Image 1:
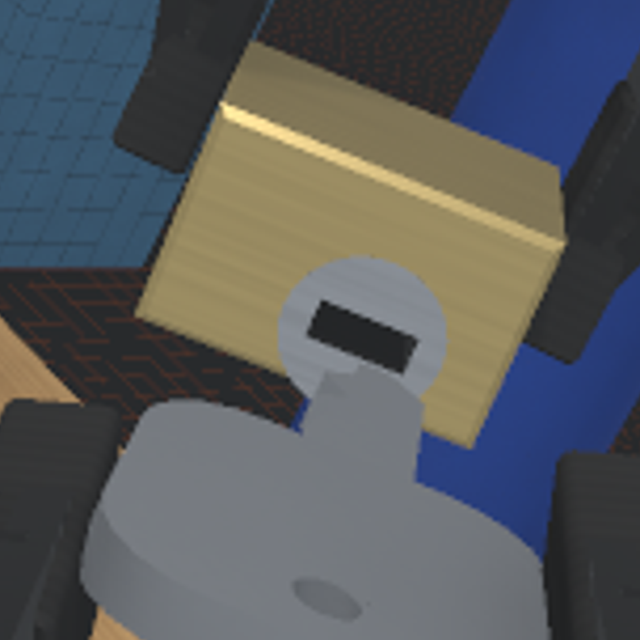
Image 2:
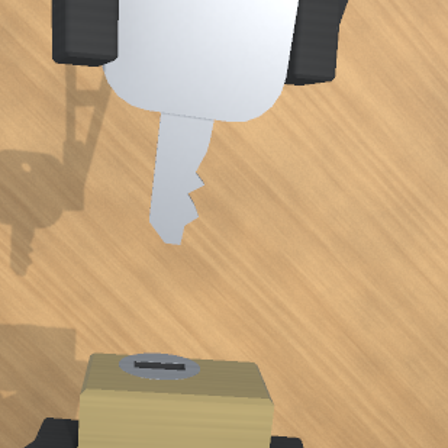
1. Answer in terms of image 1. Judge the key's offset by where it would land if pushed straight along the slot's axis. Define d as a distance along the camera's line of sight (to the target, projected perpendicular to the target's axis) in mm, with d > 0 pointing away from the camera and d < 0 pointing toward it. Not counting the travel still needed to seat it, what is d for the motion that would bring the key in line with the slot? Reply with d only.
5

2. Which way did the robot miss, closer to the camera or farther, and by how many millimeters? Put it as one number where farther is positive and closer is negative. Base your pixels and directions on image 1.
-5 mm

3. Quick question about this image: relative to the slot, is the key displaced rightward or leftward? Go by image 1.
It's displaced rightward.

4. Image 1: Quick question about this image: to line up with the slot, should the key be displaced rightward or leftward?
It should be displaced leftward.

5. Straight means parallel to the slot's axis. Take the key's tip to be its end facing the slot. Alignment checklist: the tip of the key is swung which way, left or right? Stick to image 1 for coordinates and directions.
right

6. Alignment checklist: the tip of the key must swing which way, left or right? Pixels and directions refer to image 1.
left

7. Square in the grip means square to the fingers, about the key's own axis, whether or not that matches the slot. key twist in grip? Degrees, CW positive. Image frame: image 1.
+17°

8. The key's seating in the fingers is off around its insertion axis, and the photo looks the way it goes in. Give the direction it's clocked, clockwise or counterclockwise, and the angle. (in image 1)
clockwise, 17°

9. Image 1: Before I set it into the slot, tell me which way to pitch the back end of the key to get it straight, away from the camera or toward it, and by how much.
Away from the camera by 4°

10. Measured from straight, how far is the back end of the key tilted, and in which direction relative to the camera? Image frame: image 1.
4°, toward the camera
